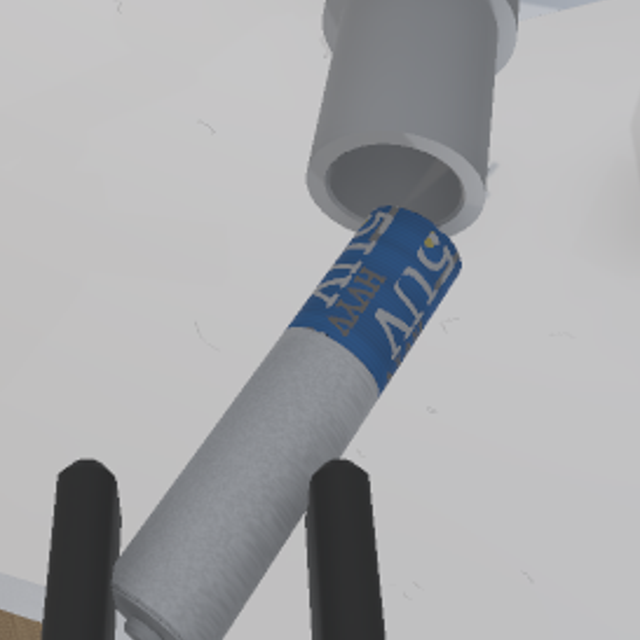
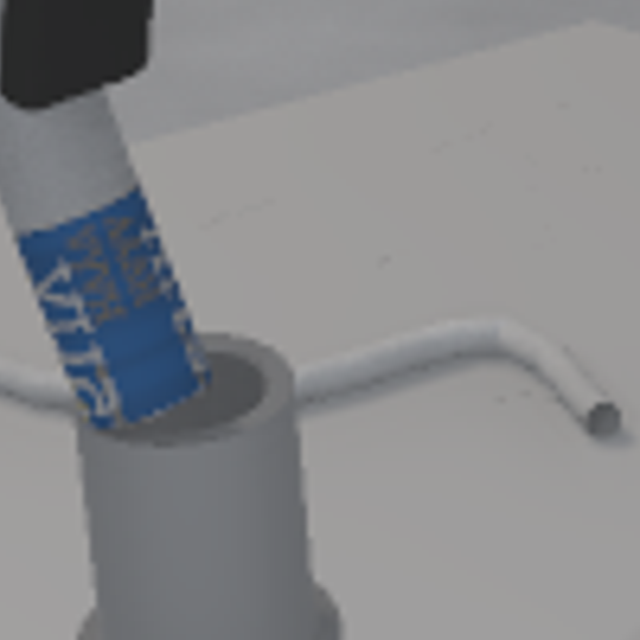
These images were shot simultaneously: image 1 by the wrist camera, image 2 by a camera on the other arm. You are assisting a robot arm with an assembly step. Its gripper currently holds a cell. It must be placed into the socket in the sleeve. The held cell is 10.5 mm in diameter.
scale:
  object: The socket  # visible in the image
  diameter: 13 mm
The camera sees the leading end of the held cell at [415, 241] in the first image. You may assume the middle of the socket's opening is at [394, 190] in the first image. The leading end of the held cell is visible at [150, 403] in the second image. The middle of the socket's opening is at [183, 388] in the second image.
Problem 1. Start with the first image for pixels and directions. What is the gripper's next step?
Tilt the cell's tail end 22.6° to the right and 2.3° nearer to the camera, pivoting on its tip. Move the cell 2.8 mm to the left and 5.2 mm nearer to the camera. Then push it straight in.
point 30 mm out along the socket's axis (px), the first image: [351, 478]
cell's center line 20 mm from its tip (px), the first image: [309, 395]
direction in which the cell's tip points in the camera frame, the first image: [0.58, -0.64, 0.51]
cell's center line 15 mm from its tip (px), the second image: [81, 224]
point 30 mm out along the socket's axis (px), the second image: [147, 43]
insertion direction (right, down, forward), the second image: [0.08, 0.92, 0.38]
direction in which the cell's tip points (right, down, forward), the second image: [0.35, 0.93, 0.09]
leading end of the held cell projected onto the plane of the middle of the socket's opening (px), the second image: [152, 425]
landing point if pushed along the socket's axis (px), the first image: [417, 225]
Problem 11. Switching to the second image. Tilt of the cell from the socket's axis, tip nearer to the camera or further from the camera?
nearer
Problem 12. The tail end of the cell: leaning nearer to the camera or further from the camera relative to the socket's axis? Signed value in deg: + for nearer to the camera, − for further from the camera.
-17.7
